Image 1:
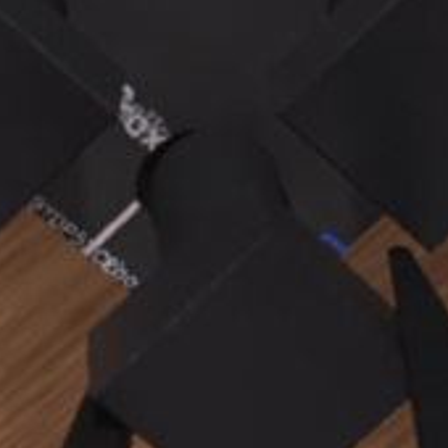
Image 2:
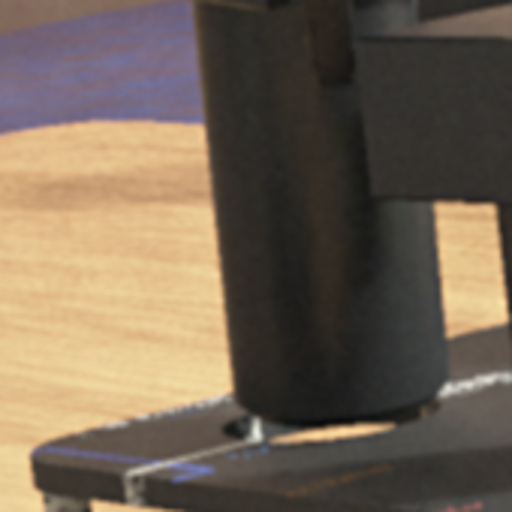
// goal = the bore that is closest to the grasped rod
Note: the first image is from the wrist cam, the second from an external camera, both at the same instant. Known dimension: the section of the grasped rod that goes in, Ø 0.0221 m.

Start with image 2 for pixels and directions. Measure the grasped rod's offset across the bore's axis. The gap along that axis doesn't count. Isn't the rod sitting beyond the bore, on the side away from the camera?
No
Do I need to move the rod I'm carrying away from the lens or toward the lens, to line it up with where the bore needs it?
I need to move it away from the lens.
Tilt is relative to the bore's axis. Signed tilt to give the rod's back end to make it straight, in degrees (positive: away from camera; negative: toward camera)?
+6°
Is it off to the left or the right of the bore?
right
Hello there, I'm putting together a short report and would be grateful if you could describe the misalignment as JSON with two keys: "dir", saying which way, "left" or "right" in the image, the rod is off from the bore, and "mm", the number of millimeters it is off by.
{"dir": "right", "mm": 1.4}
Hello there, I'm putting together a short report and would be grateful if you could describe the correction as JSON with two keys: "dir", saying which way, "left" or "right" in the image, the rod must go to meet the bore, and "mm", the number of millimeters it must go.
{"dir": "left", "mm": 1.4}
